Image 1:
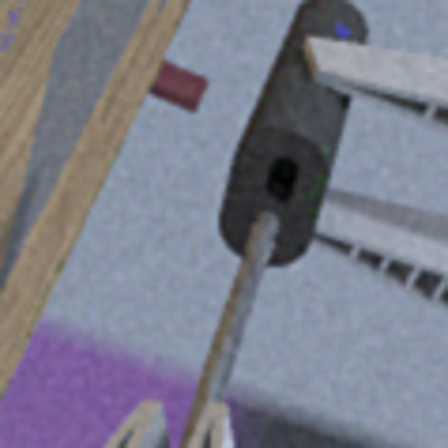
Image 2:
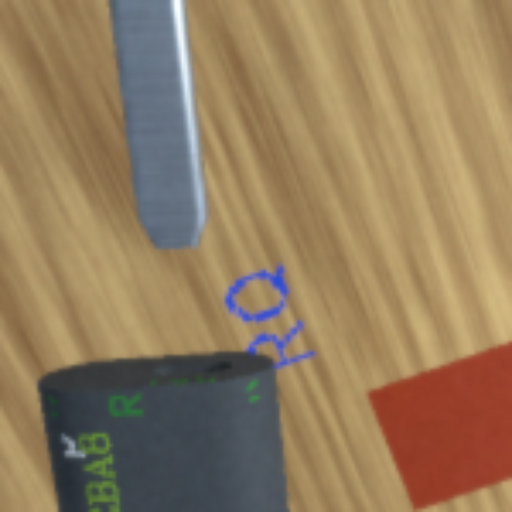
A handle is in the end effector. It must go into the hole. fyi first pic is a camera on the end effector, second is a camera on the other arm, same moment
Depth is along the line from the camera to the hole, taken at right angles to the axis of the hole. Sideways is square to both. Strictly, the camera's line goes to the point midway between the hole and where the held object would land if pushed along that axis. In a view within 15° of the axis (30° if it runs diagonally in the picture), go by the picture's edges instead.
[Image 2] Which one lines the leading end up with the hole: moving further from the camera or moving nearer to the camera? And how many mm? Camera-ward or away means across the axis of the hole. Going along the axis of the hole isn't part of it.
0.0 mm
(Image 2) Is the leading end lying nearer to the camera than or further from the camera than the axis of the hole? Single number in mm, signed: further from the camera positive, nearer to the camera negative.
0.0
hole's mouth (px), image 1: (281, 181)
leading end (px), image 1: (266, 224)
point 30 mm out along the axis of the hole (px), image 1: (252, 265)
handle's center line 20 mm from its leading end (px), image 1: (246, 286)
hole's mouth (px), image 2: (192, 368)
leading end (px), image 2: (177, 247)
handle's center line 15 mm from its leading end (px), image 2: (162, 127)
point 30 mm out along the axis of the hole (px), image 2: (164, 137)
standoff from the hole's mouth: 16.2 mm
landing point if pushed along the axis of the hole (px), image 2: (192, 368)
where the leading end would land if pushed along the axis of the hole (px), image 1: (281, 181)
